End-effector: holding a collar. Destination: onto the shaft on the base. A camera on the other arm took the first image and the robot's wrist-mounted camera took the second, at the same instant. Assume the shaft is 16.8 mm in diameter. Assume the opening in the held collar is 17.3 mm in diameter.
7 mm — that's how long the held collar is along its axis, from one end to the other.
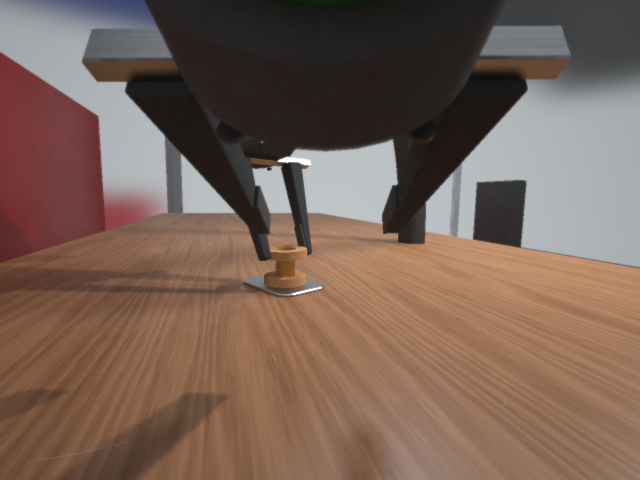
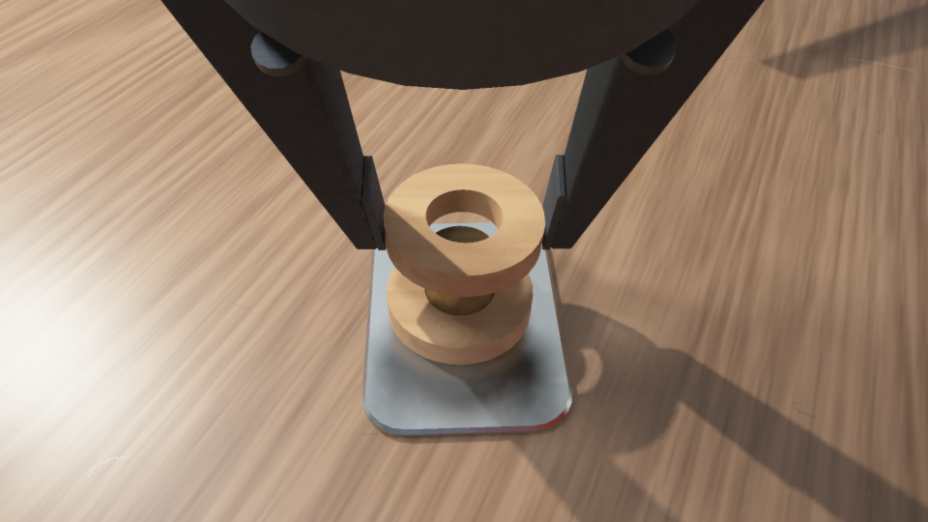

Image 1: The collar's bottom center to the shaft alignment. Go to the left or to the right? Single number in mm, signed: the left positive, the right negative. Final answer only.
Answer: 0
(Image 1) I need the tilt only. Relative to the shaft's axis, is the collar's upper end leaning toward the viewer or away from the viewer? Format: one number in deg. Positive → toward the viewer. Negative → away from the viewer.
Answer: 1
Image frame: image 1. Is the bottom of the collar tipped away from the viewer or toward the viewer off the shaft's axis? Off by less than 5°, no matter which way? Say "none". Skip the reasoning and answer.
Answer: none
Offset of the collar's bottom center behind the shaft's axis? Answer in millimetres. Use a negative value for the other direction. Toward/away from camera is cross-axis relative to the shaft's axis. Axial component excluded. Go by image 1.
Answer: -2
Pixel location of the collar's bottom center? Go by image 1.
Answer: (285, 257)
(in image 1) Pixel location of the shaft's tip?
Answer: (285, 259)
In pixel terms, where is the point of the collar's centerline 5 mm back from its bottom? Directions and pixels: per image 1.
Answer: (285, 251)
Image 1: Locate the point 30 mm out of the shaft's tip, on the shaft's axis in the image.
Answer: (285, 224)
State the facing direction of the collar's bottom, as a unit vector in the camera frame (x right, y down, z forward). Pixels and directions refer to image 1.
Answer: [0.00, 0.99, 0.14]
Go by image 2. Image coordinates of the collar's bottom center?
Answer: (463, 237)
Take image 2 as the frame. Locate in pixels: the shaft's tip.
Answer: (460, 251)
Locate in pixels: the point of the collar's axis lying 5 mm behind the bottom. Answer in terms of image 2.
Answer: (464, 221)
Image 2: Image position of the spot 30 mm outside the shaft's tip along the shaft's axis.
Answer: (461, 146)
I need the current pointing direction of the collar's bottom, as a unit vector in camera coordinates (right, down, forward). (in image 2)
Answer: [-0.03, 0.68, 0.74]
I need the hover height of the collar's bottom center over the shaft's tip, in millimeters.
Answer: 3 mm
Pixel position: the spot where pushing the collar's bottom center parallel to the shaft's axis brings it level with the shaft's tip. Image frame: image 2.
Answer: (463, 245)
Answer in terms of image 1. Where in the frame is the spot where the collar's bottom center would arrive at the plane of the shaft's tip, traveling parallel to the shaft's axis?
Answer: (285, 260)
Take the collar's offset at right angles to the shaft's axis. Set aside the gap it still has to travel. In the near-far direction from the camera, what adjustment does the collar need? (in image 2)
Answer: Move it nearer the camera.
